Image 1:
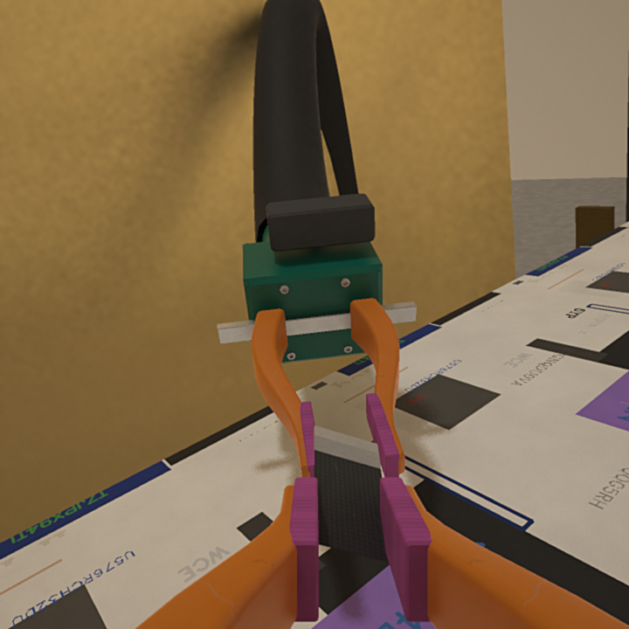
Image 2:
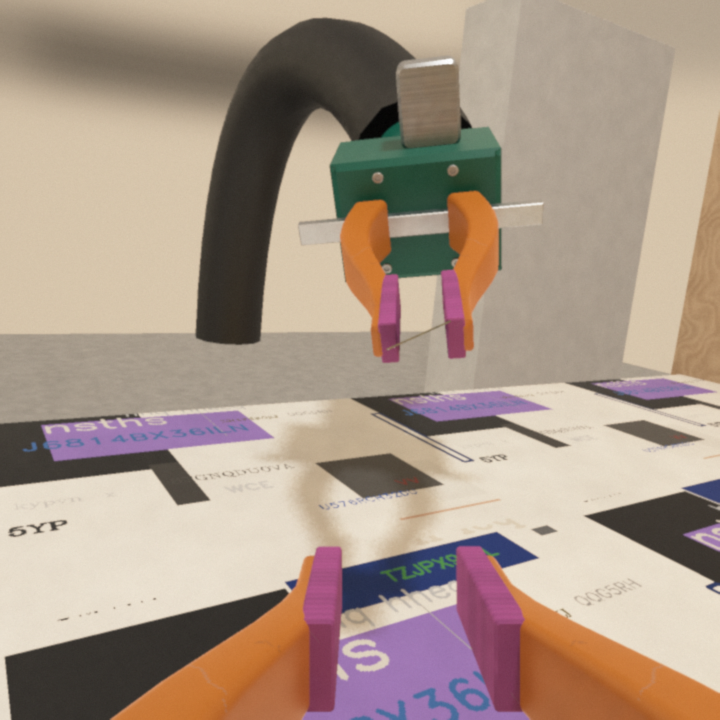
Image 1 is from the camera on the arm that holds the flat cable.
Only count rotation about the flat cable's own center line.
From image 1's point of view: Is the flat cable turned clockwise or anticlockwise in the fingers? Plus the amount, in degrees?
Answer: 20.3 deg clockwise
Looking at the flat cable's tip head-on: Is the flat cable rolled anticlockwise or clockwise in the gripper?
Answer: anticlockwise
